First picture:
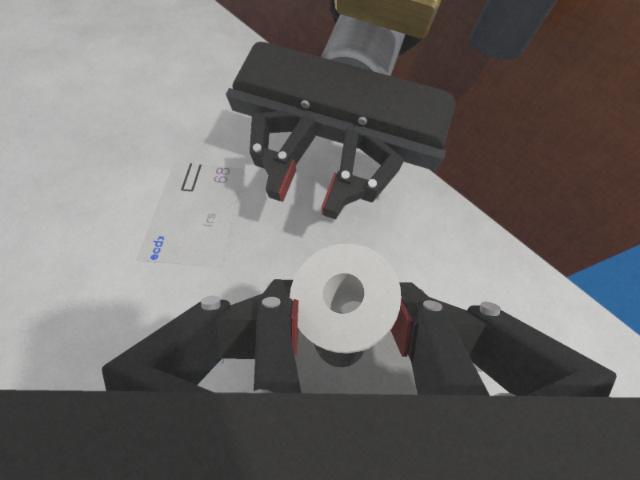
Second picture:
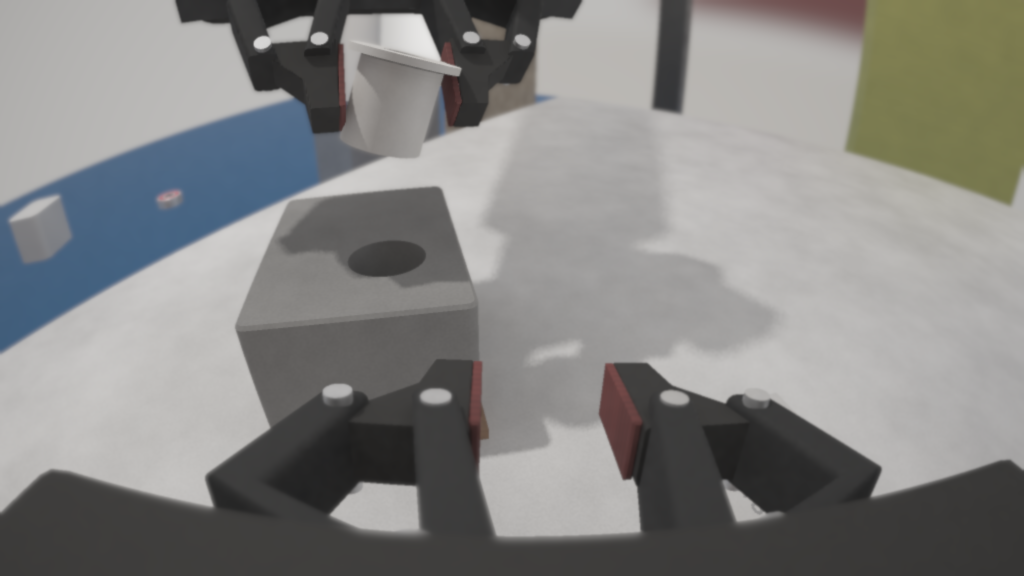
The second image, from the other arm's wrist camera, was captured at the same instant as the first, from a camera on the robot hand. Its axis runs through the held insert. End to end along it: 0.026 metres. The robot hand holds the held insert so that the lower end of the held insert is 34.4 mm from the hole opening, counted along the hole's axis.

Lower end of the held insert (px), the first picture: (353, 317)
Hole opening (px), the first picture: (340, 338)
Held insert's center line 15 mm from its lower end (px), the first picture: (348, 304)
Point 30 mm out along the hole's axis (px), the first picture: (353, 322)
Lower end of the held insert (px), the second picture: (380, 145)
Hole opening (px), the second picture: (386, 257)
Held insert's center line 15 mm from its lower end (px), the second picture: (394, 91)
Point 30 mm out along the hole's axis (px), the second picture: (377, 160)
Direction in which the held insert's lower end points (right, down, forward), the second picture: [-0.31, 0.86, 0.40]
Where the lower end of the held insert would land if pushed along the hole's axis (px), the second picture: (390, 258)
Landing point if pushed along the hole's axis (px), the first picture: (338, 336)
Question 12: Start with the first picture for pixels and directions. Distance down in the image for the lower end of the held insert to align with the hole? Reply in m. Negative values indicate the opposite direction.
0.0008
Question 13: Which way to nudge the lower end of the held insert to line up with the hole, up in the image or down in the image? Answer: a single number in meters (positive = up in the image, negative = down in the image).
-0.0008
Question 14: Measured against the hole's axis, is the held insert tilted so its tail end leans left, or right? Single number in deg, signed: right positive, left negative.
-18.0
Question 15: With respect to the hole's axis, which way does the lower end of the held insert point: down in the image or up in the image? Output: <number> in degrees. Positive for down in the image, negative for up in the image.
0.8
